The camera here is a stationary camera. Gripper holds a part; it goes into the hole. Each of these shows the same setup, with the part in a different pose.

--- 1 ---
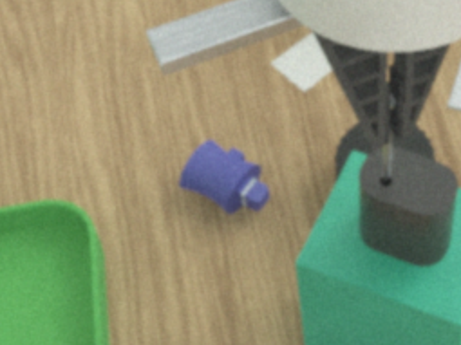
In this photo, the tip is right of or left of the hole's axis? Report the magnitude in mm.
0.0 mm
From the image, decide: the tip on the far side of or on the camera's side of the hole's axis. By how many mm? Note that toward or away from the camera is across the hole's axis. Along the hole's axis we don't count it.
0.0 mm
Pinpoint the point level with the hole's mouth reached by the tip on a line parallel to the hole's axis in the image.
(385, 181)

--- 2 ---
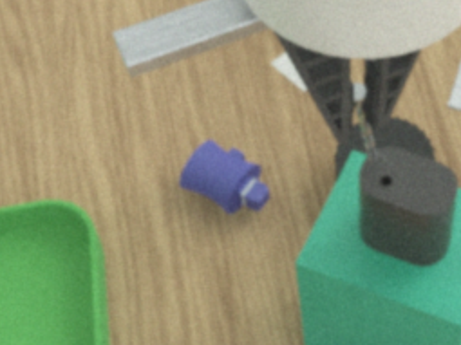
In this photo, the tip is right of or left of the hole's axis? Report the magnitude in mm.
4.0 mm left
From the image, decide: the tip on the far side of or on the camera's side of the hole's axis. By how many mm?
6.9 mm to the far side
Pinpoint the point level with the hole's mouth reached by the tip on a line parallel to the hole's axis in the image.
(375, 164)

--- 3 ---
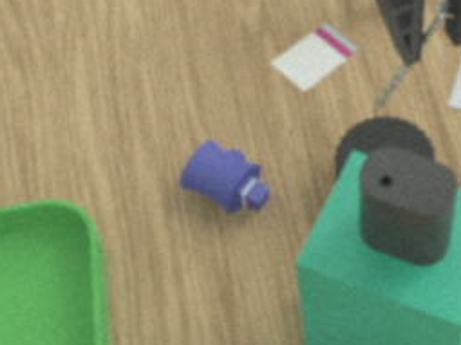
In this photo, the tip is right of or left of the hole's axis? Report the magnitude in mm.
5.0 mm left
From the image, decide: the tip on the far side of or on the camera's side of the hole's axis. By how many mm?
9.4 mm to the far side
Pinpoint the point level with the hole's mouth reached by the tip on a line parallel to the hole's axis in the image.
(372, 158)

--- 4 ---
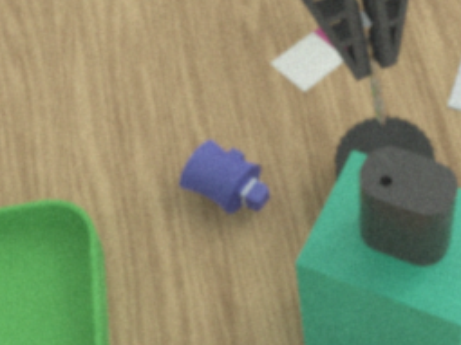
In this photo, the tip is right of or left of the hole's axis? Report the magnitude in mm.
1.5 mm left
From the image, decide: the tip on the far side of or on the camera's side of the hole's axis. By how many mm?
0.5 mm to the far side
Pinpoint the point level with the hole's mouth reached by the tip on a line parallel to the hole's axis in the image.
(381, 179)

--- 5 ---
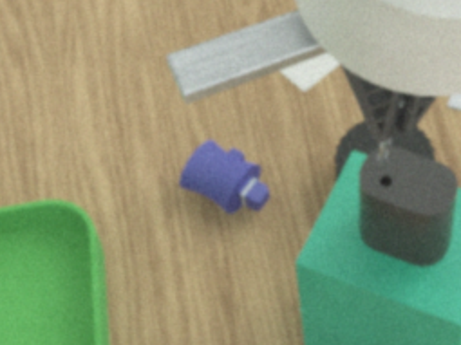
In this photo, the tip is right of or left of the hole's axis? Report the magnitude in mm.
2.0 mm left
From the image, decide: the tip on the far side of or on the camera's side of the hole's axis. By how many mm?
2.4 mm to the far side
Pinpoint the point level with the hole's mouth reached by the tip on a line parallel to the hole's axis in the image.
(380, 175)

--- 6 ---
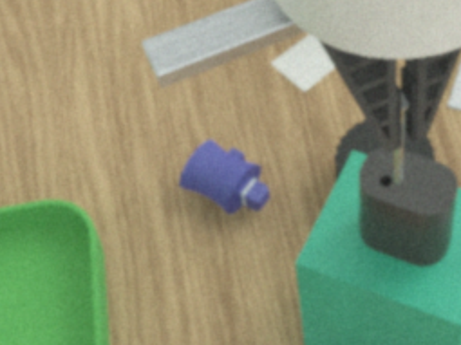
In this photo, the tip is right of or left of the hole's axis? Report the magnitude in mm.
3.9 mm right
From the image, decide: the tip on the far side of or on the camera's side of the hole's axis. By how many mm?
7.7 mm to the camera's side
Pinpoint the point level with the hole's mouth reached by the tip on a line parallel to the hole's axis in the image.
(396, 200)

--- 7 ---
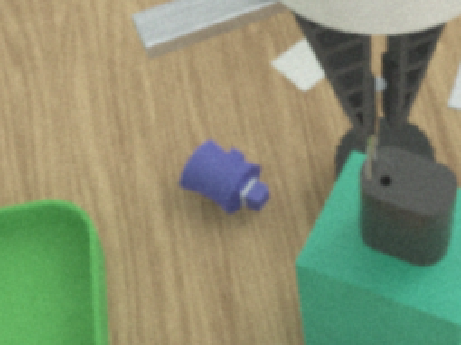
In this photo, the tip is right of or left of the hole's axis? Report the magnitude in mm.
5.7 mm left
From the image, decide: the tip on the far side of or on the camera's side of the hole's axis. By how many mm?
2.0 mm to the camera's side
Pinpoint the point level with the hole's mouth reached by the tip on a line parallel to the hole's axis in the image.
(369, 185)

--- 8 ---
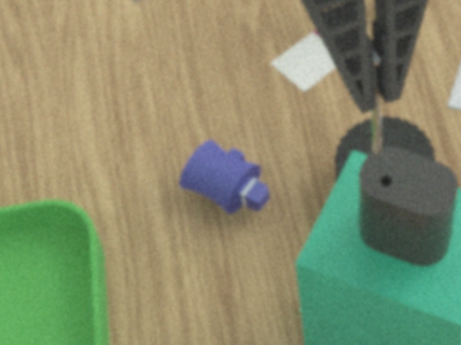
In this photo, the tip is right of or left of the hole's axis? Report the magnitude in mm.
3.1 mm left
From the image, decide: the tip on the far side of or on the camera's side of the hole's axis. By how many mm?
3.4 mm to the far side
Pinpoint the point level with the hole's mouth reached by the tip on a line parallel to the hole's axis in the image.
(377, 172)
